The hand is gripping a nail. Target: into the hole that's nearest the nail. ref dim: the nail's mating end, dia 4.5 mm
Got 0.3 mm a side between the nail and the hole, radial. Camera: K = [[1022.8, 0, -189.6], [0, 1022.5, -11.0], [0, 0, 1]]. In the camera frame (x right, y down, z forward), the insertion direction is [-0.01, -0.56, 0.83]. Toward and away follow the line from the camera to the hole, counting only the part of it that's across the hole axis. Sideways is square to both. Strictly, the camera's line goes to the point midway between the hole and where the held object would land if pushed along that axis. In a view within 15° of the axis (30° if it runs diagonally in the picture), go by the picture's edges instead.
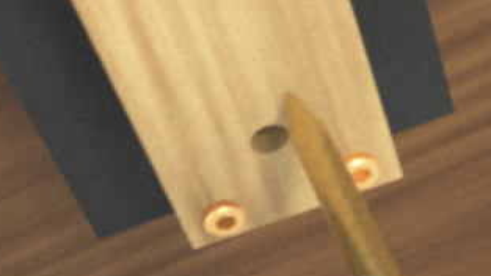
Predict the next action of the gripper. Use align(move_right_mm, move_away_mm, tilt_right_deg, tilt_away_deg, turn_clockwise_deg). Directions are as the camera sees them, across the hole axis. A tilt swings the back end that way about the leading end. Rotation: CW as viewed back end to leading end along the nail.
align(-4.9, 6.4, 5, -6, 0)

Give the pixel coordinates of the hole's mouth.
(269, 139)

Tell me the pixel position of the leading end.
(288, 92)

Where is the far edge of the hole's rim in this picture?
(276, 150)

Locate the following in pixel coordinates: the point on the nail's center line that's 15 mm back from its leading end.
(334, 188)

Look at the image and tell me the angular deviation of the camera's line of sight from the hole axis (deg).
48

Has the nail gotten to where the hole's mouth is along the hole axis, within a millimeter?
yes

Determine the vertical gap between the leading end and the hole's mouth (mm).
0

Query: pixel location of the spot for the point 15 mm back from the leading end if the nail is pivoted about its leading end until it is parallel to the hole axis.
(341, 176)

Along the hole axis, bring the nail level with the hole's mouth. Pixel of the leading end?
(288, 91)

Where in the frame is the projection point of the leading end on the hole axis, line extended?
(270, 140)

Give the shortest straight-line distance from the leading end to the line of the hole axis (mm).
8
